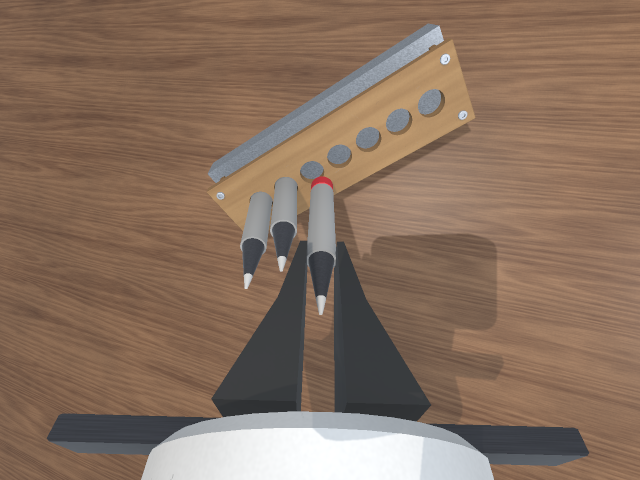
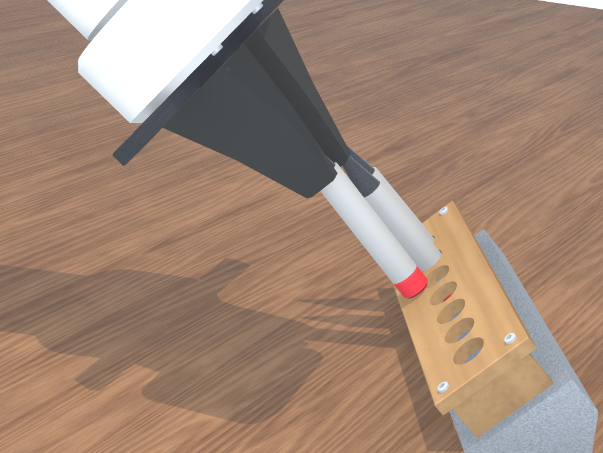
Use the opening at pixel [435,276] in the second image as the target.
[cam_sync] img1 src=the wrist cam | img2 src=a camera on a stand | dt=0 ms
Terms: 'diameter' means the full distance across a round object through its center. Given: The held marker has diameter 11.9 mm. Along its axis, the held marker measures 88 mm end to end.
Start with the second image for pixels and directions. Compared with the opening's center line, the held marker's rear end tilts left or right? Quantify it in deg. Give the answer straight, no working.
right, 2°
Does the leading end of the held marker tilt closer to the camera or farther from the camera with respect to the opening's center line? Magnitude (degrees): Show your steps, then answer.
If it were straight, the held marker would be seen about 66° from end-on
It's seen about 69° from end-on
Its rear end leans 69 - 66 = 3° farther from the camera, so its leading end points closer to the camera
Final answer: closer, 3°
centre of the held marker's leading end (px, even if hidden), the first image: (322, 185)
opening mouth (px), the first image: (312, 172)
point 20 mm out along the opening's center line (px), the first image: (313, 190)
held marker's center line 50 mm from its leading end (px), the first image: (321, 242)
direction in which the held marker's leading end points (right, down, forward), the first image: [0.01, -0.60, 0.80]
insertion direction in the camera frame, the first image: [-0.05, -0.59, 0.81]
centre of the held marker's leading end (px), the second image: (417, 290)
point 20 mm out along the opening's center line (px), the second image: (406, 241)
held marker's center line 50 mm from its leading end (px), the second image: (343, 195)
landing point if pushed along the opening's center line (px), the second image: (417, 290)
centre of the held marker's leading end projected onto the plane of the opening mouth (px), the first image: (321, 184)
